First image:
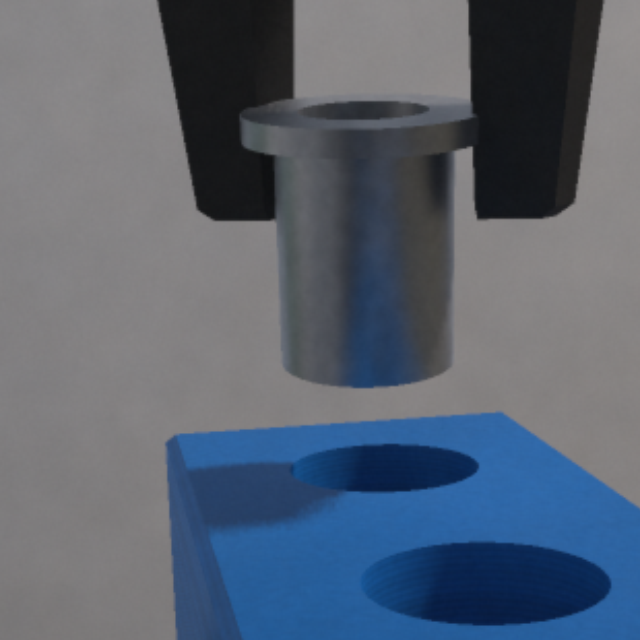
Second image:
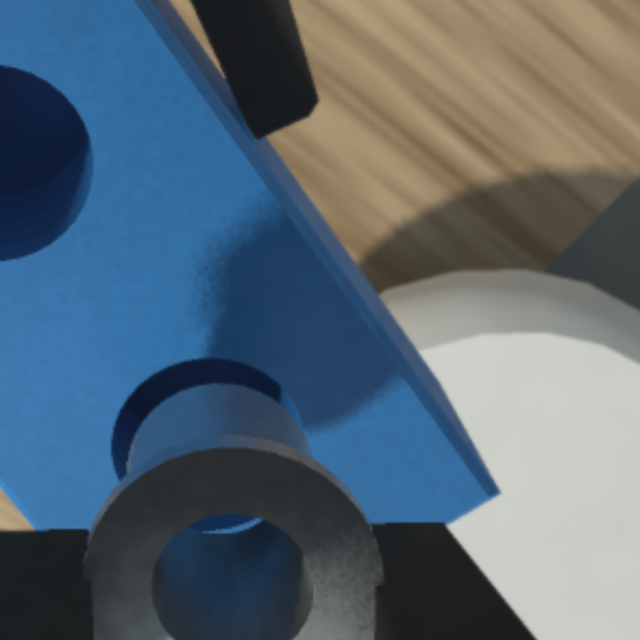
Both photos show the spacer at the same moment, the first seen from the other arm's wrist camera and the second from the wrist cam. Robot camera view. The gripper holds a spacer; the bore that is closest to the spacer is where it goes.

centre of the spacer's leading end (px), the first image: (367, 359)
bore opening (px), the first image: (384, 466)
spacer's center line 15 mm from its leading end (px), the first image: (364, 165)
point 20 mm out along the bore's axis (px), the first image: (378, 216)
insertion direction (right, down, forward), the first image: [0.03, 0.98, 0.22]
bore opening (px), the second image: (207, 446)
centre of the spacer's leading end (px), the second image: (219, 471)
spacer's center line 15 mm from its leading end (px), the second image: (229, 560)
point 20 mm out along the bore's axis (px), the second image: (234, 587)
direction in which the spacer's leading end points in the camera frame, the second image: [0.08, -0.21, 0.97]
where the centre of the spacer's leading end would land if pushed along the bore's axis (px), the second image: (208, 414)
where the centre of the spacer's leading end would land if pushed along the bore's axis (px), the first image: (370, 475)

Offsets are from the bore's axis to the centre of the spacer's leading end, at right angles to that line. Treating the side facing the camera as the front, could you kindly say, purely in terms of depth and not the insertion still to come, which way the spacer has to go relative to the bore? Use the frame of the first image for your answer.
Toward the back

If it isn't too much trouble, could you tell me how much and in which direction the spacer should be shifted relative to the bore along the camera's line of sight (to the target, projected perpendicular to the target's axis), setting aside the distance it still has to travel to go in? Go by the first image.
3 mm away from the camera

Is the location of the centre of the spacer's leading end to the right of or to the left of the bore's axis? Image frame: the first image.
left

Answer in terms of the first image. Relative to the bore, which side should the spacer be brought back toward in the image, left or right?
Right

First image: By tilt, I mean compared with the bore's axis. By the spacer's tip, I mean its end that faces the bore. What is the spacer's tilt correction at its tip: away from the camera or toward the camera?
The tip needs 7.7° toward the camera.
